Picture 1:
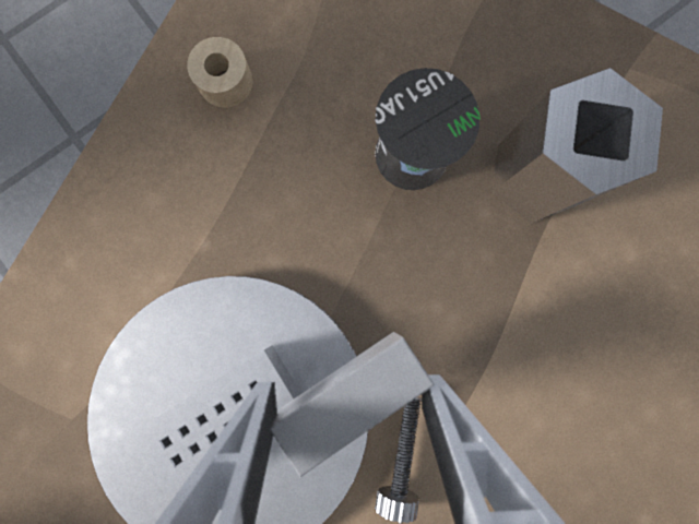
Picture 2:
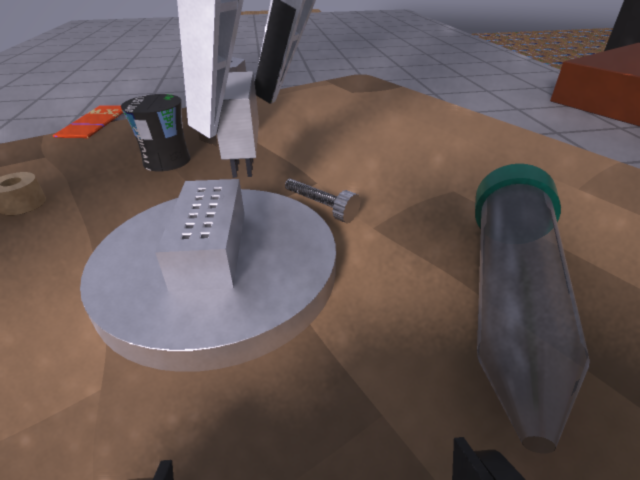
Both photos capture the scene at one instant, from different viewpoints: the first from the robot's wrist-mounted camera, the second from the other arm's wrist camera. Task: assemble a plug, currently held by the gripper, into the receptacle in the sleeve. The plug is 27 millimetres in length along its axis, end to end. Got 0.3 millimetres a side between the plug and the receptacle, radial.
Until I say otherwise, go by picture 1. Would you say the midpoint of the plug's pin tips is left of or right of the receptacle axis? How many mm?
right, 34 mm
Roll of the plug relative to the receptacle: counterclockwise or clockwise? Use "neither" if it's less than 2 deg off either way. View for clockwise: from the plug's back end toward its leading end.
neither
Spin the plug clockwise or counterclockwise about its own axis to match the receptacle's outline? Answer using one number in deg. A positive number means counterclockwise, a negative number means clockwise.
-1
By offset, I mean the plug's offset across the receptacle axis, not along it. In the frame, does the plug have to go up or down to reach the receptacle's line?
It has to go down in the frame.
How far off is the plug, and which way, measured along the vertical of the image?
10 mm toward the top
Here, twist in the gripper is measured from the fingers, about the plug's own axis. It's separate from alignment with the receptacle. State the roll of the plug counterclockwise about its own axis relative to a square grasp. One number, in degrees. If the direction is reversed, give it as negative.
+31
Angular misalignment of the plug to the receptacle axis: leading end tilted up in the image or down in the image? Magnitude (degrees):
0 deg
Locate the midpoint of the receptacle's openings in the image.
(216, 423)
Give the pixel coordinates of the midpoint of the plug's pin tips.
(350, 383)
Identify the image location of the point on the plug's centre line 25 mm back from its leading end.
(352, 404)
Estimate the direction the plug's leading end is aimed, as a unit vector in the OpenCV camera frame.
[-0.02, 0.09, 1.00]
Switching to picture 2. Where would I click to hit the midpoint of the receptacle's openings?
(202, 210)
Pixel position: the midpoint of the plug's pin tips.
(244, 160)
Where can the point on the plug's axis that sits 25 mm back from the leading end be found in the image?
(235, 90)
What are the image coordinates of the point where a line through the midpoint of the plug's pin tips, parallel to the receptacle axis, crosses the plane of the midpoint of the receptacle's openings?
(244, 160)
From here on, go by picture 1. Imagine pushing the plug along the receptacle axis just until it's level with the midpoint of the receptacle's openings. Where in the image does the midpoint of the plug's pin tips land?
(350, 383)
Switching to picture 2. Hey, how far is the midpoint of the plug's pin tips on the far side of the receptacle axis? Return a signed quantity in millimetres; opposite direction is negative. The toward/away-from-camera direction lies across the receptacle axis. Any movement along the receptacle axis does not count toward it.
+31
